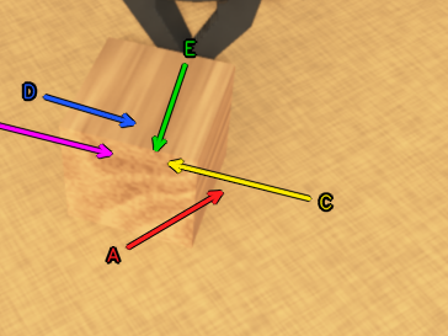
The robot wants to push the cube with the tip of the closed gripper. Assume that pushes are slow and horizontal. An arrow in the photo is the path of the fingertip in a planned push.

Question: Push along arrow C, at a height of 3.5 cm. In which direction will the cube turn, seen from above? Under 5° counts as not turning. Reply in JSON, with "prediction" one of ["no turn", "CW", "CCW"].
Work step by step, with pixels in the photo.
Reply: The push goes from [309, 198] to [170, 163].
In the photo, it goes mostly left.
The center of mass is at [149, 141]. Projected to the push's height, it's at [149, 124].
The push's line passes below the center of mass.
Pushing left, below the center of mass, turns it clockwise.
Answer: {"prediction": "CW"}
